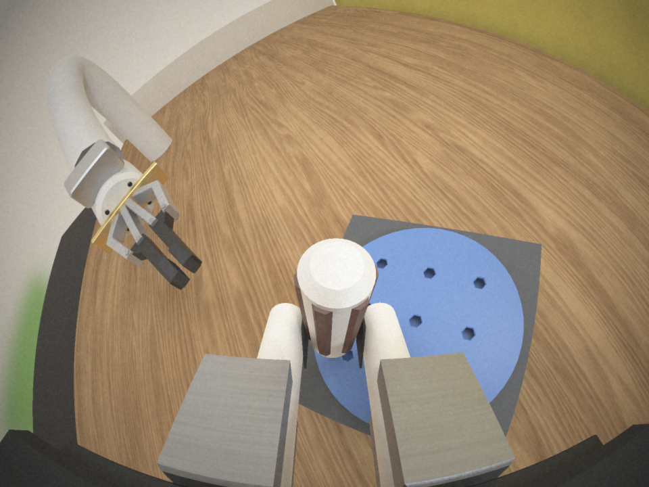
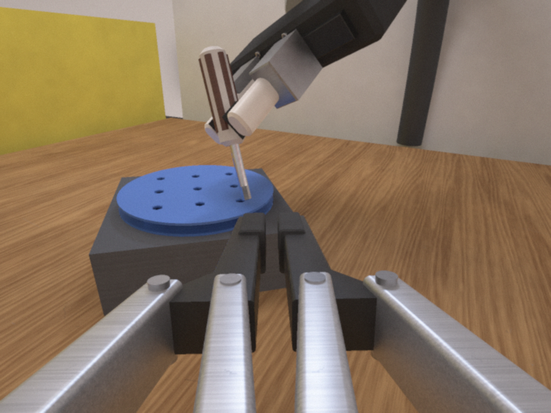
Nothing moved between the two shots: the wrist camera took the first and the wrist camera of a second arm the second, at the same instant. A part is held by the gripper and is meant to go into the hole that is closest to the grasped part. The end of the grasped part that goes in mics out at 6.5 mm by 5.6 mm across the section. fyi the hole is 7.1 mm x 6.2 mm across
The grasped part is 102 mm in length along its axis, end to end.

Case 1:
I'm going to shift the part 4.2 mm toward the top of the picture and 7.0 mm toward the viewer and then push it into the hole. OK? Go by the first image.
Not yet. Swing the part's tail end 11° toward the bottom of the picture and 18° away from the viewer, pivoting on its leading end. Roll it 24° clockwise, as seen from its tail end. Then make that move, and guide it straight in.
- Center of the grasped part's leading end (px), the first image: (331, 355)
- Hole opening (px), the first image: (347, 355)
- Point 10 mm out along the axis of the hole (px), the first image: (341, 352)
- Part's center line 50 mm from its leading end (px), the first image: (332, 331)
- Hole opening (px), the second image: (240, 200)
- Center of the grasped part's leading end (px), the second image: (247, 199)
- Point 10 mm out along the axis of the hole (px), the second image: (240, 187)
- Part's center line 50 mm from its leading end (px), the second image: (230, 128)
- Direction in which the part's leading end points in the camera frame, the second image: [0.22, 0.96, 0.15]
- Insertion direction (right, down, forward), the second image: [-0.02, 0.91, 0.42]
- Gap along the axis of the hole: 3.2 mm
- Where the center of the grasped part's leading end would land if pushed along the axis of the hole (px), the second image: (247, 203)
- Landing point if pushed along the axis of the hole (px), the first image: (333, 356)
